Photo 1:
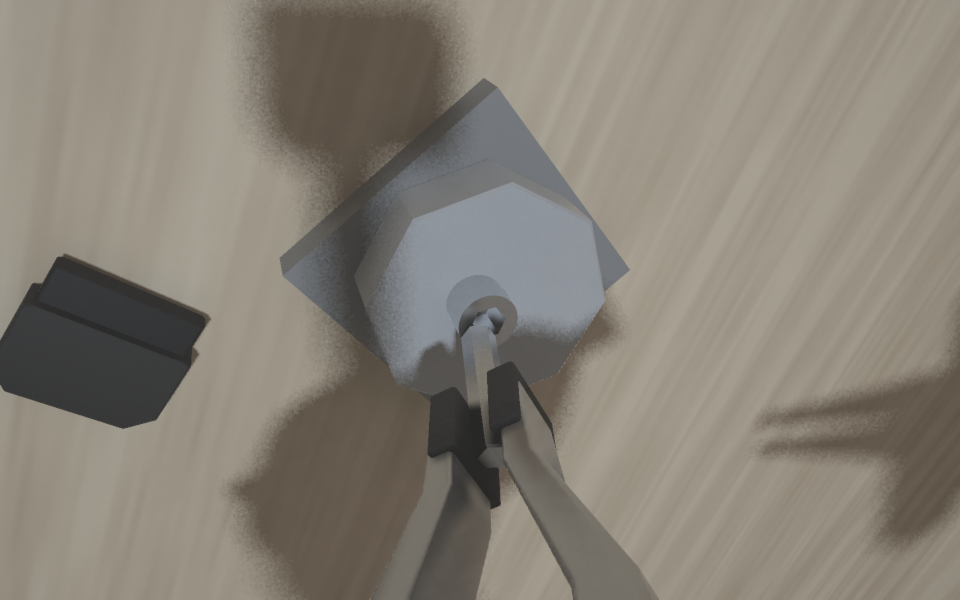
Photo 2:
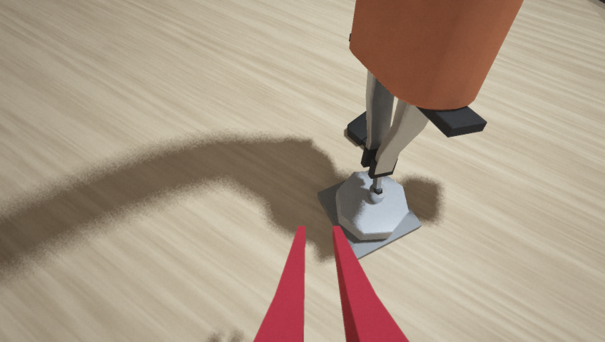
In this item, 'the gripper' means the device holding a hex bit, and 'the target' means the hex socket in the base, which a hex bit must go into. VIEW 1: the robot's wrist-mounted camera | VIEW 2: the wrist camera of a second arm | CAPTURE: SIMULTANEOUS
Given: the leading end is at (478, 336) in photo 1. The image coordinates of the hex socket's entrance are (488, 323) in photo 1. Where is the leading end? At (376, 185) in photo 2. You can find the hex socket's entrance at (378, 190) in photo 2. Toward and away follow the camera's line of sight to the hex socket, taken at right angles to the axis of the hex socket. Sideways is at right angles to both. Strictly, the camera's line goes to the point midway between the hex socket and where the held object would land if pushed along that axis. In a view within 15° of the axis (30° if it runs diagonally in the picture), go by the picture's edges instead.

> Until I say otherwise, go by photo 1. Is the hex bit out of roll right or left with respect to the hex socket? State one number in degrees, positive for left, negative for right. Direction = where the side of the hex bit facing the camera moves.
-7
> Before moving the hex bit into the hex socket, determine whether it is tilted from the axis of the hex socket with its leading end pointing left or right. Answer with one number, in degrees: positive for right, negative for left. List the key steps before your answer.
Leading end at (478, 336)
30 mm back along its center line: (493, 441)
If it were straight, that would be at (527, 419)
The difference has a component of 41.7 px left
At about 5.39 px/mm, that's 41.7 / 5.39 = 7.7 mm
Its back end leans asin(7.7 / 30) = 15° that way, so its leading end points right
Answer: 15
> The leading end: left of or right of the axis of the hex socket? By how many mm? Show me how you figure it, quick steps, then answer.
Leading end at (478, 336), hex socket at (488, 323)
Gap along the axis ≈ 1.8 mm
Pushed straight in, it lands at (475, 331)
Its miss has a component of 15.6 px left
Scale that way ≈ 4.51 px/mm
Offset = 15.6 / 4.51 = 3.5 mm
Answer: Left, 3.5 mm
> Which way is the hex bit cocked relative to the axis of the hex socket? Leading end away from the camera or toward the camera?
Toward
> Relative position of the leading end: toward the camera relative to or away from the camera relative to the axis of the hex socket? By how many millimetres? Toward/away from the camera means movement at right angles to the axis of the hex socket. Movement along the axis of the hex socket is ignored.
Away, 0.2 mm
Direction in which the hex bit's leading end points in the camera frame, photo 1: [-0.09, -0.62, 0.78]
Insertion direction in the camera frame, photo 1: [-0.31, -0.47, 0.83]
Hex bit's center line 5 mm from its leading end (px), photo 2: (377, 181)
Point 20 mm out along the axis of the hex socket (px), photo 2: (383, 178)
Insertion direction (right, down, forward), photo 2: [-0.01, 0.48, 0.88]
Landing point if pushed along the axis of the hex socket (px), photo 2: (376, 186)
